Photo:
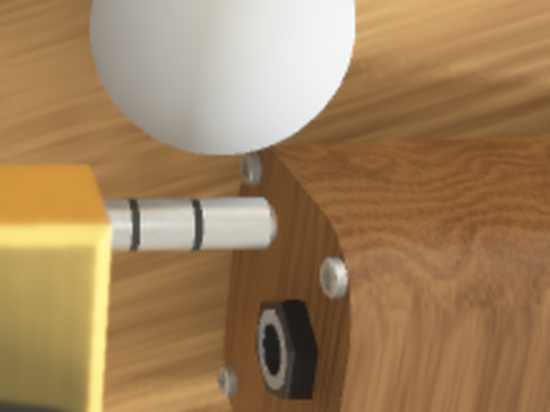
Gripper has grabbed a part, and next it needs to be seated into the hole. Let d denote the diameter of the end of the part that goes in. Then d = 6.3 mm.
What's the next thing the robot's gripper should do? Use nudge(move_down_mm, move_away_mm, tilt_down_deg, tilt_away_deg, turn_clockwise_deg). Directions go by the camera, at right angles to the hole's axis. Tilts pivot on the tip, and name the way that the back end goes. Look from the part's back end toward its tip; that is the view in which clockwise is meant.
nudge(15.9, 16.2, 1, -3, 0)
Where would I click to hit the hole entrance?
(272, 349)
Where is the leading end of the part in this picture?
(271, 223)
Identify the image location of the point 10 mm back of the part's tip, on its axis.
(188, 224)
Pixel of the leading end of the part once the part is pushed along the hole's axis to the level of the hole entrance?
(307, 221)
